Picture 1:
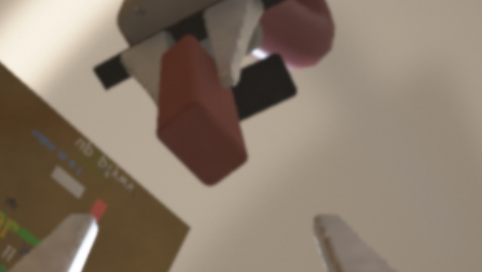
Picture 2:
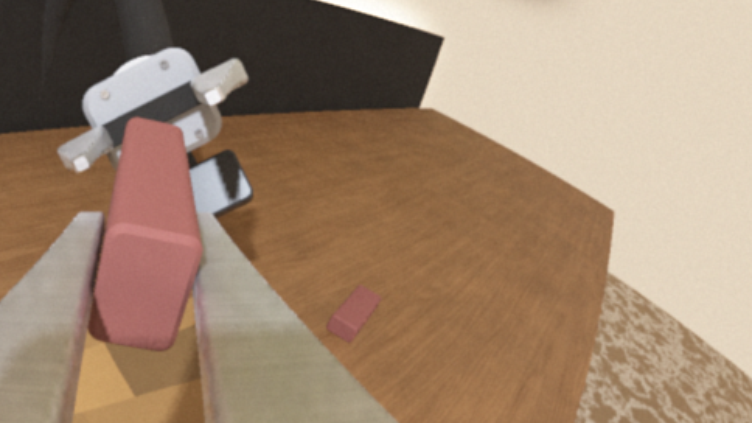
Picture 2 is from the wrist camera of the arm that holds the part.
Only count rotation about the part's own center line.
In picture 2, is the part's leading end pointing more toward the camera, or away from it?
away
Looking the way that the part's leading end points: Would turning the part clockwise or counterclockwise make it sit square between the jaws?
counterclockwise
